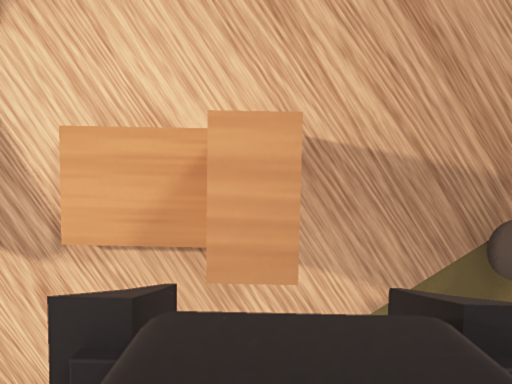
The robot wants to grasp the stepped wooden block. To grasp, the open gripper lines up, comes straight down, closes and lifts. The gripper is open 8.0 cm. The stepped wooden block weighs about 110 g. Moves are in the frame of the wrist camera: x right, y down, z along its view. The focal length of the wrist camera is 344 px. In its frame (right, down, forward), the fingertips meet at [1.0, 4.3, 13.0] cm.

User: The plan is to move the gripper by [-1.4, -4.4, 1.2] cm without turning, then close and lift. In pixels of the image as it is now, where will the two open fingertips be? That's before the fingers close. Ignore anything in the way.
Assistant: [151, 189] and [343, 193]

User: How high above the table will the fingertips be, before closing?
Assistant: 4.1 cm

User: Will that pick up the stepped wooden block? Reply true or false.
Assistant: true

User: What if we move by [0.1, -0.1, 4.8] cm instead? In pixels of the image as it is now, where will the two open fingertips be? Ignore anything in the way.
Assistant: [200, 273] and [354, 276]

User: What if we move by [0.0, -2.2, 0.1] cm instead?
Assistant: [177, 246] and [387, 250]
